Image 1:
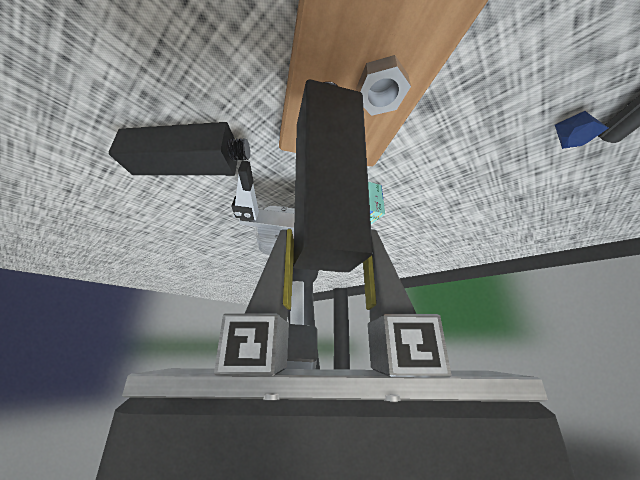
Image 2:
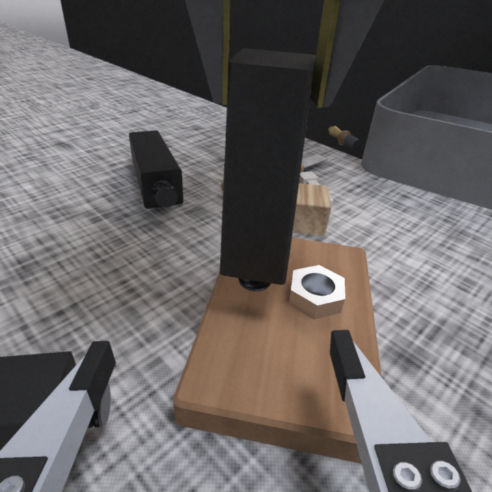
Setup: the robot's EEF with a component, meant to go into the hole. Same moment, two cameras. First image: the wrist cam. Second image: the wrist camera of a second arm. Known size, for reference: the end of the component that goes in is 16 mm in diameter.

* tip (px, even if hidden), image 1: (327, 95)
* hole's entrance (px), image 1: (383, 93)
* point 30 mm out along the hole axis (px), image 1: (389, 134)
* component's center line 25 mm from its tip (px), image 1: (327, 129)
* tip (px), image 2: (254, 280)
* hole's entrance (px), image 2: (318, 283)
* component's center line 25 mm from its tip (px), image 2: (258, 237)
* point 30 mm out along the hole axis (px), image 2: (330, 232)
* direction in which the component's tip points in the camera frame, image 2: [-0.05, 0.80, 0.60]
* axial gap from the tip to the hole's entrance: 2.0 mm
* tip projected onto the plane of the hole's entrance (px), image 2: (254, 283)
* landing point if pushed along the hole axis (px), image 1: (327, 92)
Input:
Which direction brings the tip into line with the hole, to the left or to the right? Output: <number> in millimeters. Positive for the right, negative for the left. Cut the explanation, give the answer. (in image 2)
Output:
29.5
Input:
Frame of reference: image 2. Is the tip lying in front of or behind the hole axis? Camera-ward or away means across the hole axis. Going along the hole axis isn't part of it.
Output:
in front
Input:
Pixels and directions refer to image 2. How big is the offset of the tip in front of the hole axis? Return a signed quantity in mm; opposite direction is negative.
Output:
7.5
